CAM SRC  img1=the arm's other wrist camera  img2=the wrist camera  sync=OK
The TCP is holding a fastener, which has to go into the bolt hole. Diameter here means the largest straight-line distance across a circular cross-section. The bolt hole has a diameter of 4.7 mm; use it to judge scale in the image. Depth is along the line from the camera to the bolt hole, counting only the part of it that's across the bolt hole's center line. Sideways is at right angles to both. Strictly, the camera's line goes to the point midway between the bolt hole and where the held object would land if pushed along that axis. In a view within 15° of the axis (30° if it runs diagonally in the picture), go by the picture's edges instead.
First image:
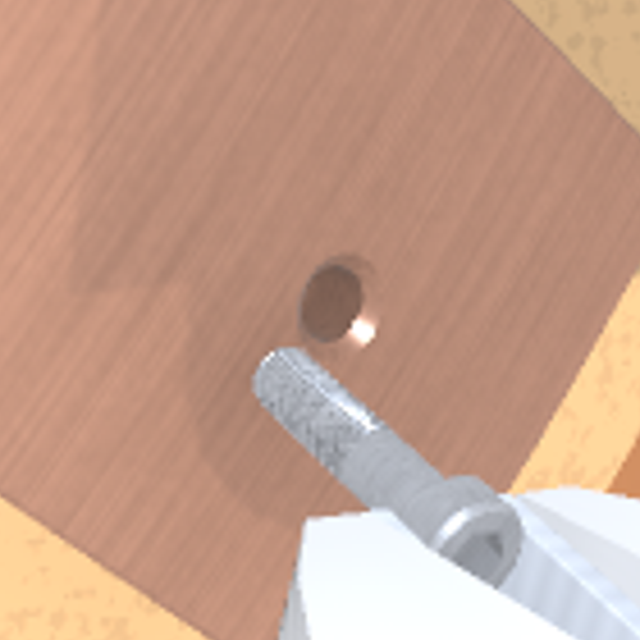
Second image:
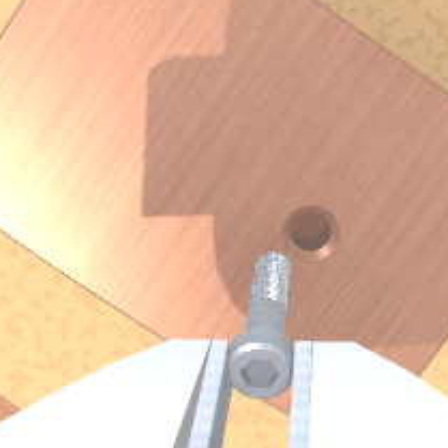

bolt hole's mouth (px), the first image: (340, 307)
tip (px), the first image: (280, 376)
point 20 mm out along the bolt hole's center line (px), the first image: (554, 389)
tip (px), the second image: (273, 266)
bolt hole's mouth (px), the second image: (311, 233)
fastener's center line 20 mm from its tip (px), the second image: (261, 360)
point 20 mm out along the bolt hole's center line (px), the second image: (324, 287)
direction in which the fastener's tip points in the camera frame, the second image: [0.00, -0.23, 0.97]
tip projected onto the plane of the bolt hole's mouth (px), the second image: (273, 265)
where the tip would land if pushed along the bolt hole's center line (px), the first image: (276, 374)
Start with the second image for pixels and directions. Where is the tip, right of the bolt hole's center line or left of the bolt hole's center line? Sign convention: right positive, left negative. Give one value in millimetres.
-4.8
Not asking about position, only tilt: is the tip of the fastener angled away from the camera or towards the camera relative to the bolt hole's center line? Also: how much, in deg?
towards, 9 degrees
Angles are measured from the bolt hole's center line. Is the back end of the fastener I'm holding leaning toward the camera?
No.
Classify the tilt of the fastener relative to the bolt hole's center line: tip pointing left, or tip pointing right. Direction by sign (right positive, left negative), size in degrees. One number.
6
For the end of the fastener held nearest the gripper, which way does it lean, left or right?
left
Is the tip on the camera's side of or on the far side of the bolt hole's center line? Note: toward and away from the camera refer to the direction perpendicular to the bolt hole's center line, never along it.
far side
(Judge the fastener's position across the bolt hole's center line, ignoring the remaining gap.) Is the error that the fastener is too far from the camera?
Yes
